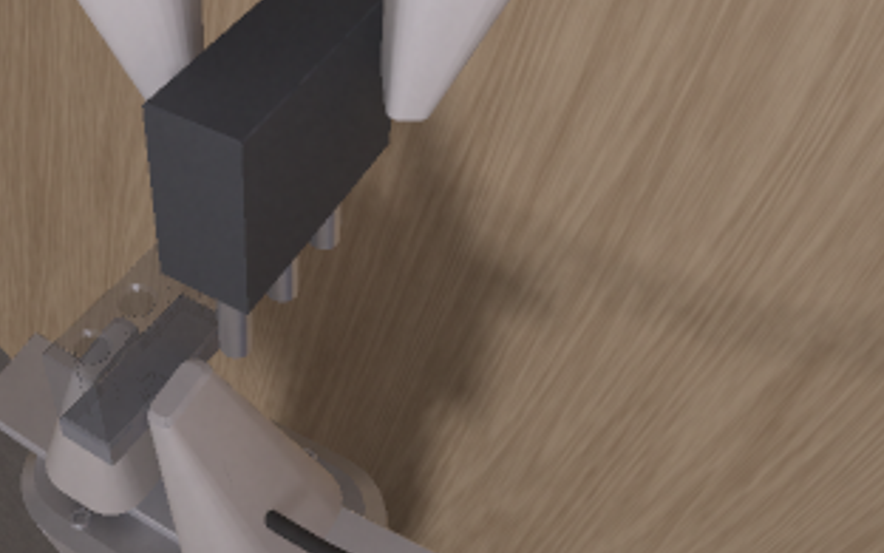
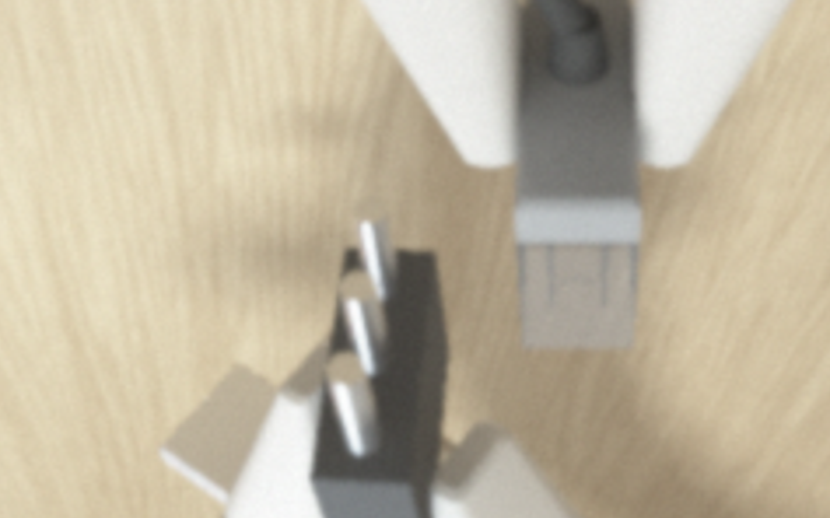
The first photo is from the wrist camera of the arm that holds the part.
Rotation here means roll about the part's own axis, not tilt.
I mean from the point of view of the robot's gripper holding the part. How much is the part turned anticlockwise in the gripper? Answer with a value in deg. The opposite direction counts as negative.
-31

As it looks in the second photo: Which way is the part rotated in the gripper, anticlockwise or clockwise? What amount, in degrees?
anticlockwise, 31 deg

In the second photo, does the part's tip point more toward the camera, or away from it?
toward

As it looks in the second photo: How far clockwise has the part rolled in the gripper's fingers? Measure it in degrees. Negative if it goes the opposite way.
-31
